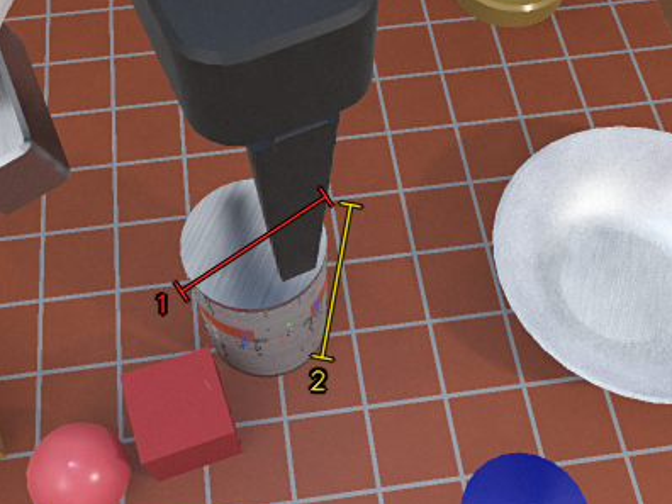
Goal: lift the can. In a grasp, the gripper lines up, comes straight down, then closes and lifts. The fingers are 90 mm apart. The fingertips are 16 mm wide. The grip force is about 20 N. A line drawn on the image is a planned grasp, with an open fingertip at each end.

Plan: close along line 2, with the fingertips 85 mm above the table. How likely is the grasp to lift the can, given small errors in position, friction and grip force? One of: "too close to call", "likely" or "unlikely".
unlikely
